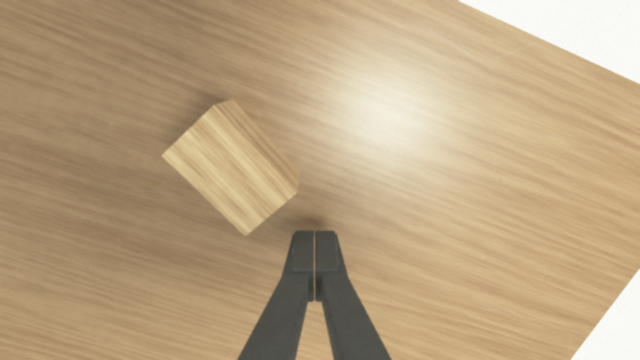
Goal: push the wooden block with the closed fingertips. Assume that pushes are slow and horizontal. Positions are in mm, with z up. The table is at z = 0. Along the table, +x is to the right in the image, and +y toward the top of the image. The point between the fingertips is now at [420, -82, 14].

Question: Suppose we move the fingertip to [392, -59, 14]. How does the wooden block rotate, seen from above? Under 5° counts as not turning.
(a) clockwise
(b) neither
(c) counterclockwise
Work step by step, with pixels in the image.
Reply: The push goes from [314, 244] to [235, 188].
In the image, it goes mostly left.
The center of mass is at [238, 164].
The push's line passes below the center of mass.
Pushing left, below the center of mass, turns it clockwise.
Answer: a

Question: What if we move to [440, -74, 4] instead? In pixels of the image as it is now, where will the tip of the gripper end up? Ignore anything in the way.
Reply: [362, 216]
